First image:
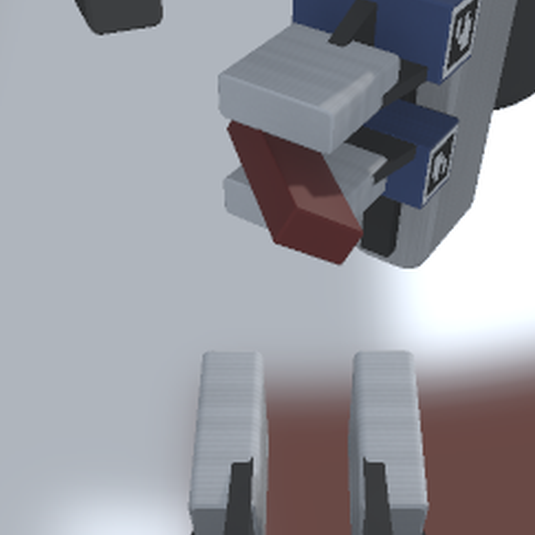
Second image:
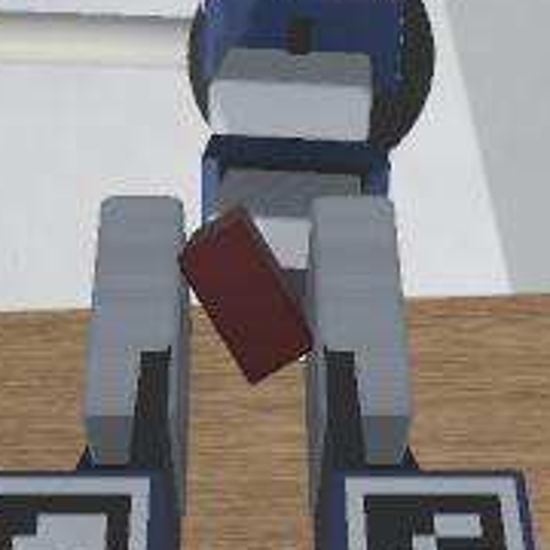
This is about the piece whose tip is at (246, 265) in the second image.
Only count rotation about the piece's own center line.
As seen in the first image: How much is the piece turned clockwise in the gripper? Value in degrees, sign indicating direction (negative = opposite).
31
